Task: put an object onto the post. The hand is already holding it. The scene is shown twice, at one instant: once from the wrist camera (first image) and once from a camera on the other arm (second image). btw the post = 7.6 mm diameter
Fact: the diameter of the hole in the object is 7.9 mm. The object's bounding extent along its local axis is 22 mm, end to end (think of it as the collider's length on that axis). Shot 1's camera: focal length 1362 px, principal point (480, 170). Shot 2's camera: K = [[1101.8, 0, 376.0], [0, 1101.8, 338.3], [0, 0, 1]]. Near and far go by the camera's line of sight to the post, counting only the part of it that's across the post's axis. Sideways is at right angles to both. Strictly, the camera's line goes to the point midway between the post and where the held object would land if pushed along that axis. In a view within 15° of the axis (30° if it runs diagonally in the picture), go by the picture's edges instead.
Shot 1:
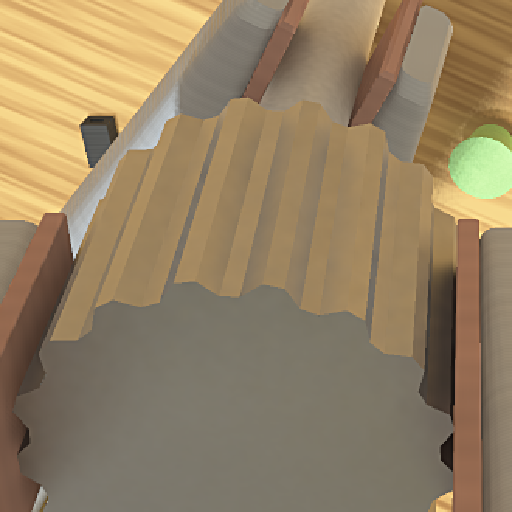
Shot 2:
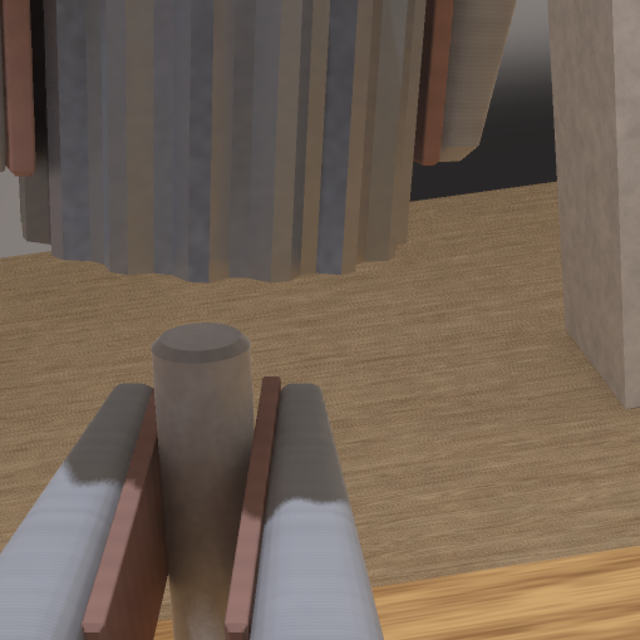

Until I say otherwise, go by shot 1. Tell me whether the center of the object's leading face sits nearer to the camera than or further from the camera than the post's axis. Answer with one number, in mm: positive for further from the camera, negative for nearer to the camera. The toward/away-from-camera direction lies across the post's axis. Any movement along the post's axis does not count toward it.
2.1
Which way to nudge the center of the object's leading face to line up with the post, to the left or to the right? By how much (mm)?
Left, 1.8 mm
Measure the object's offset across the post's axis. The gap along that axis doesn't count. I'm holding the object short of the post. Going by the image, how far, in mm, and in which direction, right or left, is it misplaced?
1.8 mm, right
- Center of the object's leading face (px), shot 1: (278, 256)
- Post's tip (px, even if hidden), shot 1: (285, 164)
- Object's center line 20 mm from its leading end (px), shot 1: (240, 442)
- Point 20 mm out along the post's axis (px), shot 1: (231, 314)
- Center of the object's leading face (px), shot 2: (218, 226)
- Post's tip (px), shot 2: (200, 336)
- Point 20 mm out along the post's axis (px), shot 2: (184, 70)
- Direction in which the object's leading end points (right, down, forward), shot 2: [-0.07, 0.94, 0.34]
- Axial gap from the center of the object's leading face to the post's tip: 9.2 mm
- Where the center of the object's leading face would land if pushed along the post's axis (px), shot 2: (224, 344)
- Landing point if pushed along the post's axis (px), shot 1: (300, 192)
